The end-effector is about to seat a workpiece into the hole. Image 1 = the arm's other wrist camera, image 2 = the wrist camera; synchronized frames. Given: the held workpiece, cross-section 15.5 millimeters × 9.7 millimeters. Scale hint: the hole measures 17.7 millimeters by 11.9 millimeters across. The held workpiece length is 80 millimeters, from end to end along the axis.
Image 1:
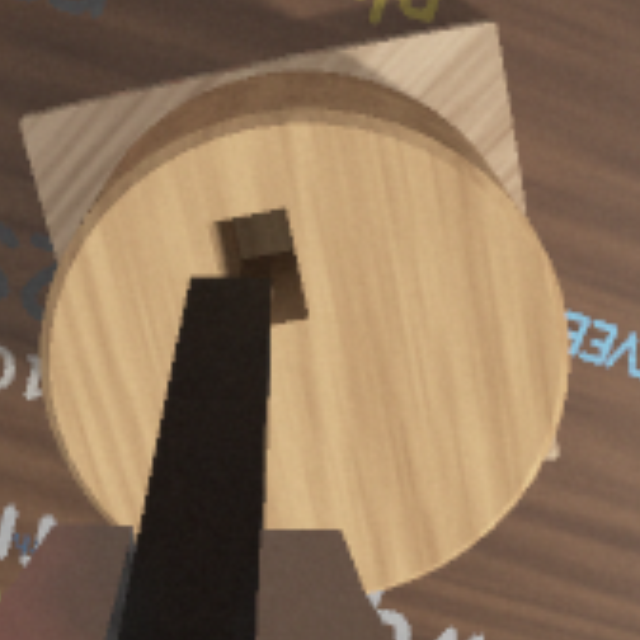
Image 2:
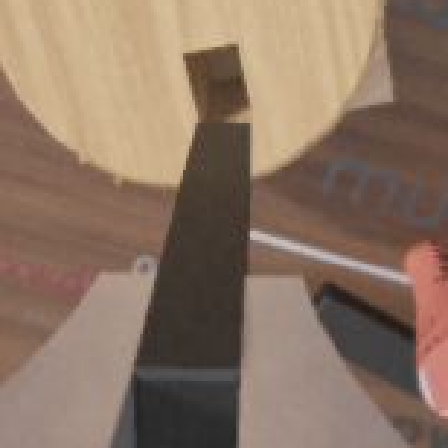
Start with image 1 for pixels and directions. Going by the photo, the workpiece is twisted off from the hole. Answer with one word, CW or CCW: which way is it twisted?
CW

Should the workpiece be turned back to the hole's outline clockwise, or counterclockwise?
counterclockwise

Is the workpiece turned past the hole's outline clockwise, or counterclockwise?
clockwise

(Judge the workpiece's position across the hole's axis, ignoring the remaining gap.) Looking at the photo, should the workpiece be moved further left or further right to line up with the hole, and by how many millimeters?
Further right, 2.9 mm

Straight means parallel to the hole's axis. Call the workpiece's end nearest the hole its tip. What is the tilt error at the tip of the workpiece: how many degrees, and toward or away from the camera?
3.3° toward the camera

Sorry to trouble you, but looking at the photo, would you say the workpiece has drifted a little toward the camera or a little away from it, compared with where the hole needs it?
toward

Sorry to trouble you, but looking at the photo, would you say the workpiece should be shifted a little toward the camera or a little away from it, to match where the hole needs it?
away

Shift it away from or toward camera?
Away
